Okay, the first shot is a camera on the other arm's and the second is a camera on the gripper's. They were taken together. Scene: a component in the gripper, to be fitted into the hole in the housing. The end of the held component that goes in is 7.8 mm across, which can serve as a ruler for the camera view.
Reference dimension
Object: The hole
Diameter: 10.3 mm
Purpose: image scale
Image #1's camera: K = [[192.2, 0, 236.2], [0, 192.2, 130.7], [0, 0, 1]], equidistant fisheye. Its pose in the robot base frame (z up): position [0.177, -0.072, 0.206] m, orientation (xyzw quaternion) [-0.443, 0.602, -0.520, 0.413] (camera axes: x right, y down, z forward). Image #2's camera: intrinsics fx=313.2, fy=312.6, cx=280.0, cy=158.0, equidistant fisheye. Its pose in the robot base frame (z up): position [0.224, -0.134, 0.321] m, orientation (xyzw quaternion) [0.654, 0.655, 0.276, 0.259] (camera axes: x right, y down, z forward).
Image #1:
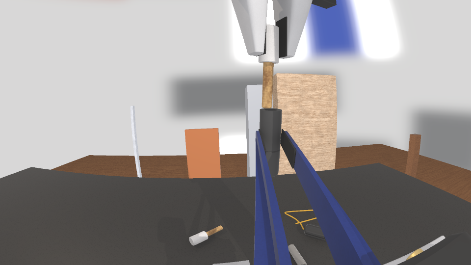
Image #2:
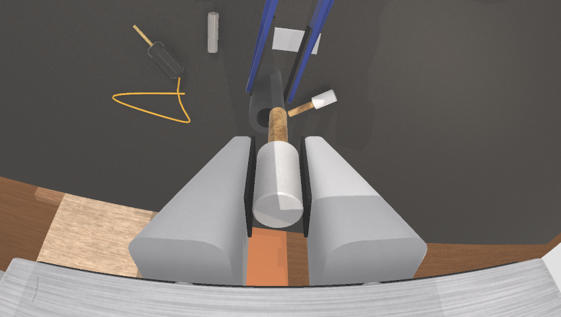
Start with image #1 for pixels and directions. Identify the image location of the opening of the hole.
(270, 109)
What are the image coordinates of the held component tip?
(266, 107)
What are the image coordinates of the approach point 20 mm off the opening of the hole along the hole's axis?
(271, 84)
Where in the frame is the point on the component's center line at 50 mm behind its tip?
(268, 41)
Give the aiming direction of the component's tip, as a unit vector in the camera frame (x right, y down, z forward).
[-0.02, 0.97, 0.25]
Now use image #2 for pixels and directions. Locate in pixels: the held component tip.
(278, 114)
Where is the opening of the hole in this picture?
(267, 118)
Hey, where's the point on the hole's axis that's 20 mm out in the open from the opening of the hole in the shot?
(267, 141)
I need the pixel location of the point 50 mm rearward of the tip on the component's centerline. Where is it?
(277, 186)
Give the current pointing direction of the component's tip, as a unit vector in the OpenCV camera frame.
[-0.01, -0.59, 0.81]
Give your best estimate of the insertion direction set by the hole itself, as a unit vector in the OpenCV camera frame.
[-0.04, -0.59, 0.81]
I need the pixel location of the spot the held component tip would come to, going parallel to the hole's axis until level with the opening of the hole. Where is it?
(277, 111)
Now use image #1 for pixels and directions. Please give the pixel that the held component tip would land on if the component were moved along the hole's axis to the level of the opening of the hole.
(266, 110)
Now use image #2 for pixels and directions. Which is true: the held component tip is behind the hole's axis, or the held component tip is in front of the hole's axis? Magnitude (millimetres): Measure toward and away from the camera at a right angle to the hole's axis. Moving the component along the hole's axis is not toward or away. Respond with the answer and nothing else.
In front, 3.1 mm
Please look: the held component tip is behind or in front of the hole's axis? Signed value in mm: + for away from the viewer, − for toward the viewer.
-3.1
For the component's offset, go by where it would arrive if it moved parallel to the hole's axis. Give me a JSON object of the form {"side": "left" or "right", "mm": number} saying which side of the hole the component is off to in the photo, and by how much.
{"side": "right", "mm": 5.1}
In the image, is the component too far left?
No
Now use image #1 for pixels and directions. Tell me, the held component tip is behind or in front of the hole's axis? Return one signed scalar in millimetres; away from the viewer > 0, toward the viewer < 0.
-5.0
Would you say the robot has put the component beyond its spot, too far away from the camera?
No
